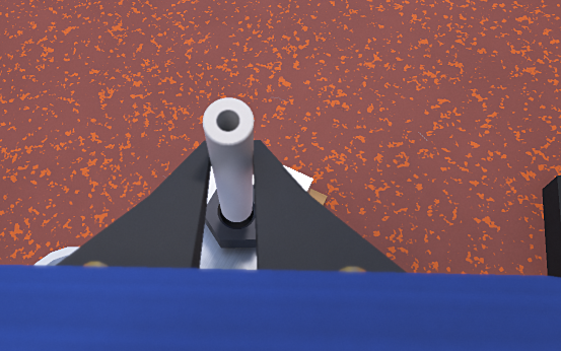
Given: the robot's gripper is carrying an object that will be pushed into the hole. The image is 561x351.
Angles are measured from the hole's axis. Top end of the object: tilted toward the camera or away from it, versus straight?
Toward
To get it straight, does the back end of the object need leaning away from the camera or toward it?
Away from the camera
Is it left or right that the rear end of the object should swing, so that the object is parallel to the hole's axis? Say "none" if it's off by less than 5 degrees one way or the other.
none
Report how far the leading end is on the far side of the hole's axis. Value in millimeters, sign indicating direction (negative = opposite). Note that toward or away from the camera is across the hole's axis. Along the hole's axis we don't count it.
-1.2
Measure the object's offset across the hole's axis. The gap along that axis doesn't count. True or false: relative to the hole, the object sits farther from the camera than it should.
False
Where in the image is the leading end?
(236, 206)
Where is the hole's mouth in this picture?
(236, 211)
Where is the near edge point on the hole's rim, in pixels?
(237, 227)
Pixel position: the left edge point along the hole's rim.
(219, 211)
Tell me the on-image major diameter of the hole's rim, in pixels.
34 px
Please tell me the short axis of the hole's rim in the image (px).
31 px
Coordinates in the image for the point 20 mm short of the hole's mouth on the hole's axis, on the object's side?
(235, 188)
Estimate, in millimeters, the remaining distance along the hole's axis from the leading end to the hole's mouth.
7.3 mm
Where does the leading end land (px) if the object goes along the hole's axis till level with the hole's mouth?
(236, 214)
